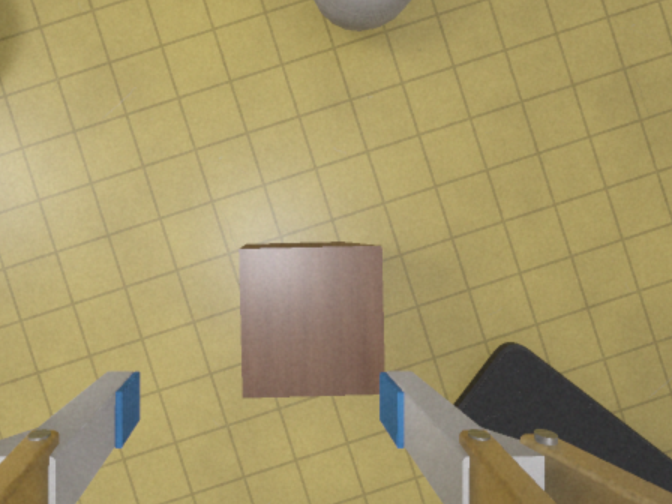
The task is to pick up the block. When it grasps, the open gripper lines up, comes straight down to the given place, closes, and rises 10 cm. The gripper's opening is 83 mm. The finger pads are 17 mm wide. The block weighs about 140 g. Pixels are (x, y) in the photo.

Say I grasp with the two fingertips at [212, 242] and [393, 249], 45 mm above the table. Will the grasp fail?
No.
